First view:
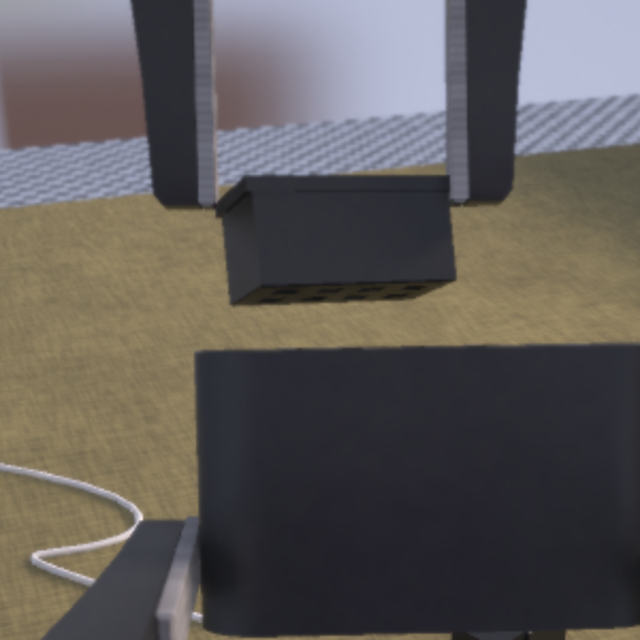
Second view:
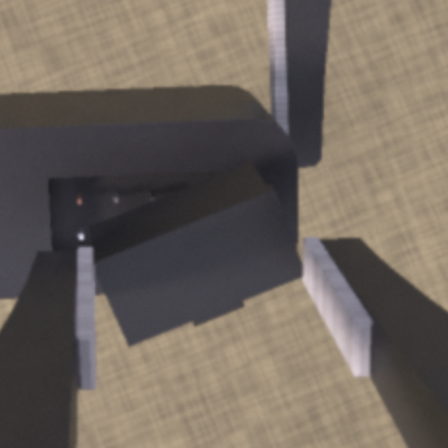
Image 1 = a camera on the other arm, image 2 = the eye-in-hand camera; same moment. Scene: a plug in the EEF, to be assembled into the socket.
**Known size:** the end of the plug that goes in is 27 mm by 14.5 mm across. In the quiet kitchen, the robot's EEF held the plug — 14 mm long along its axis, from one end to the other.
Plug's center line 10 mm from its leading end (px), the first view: (335, 219)

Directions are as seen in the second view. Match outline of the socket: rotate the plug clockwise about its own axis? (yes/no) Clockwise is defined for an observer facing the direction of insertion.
Yes
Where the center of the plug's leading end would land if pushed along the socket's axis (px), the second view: (182, 220)
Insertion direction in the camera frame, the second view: [-0.04, -0.25, 0.97]
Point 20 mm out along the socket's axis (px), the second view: (140, 256)
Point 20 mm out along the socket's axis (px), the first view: (398, 194)
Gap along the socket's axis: 7.1 mm
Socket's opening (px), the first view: (400, 347)
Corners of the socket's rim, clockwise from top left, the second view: (48, 178), (219, 170), (220, 259), (53, 267)
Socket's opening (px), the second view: (135, 219)

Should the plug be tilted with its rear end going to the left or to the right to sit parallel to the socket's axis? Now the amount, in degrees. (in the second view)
Left, 3°

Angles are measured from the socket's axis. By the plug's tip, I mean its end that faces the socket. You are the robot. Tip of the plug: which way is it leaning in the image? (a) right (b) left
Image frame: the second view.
b
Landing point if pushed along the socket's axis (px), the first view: (343, 347)

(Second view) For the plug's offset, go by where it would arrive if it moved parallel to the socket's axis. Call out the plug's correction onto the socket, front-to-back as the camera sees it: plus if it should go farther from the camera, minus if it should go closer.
-1.8 mm

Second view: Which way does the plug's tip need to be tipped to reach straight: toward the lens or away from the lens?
Away from the lens, by 8°.
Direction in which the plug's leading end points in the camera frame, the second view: [-0.12, -0.36, 0.92]
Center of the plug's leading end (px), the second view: (185, 232)
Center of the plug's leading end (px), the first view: (342, 294)

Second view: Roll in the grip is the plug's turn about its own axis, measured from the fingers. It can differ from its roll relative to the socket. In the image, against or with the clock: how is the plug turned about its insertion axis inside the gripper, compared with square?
against the clock

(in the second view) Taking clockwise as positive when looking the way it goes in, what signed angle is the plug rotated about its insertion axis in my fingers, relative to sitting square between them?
-20°
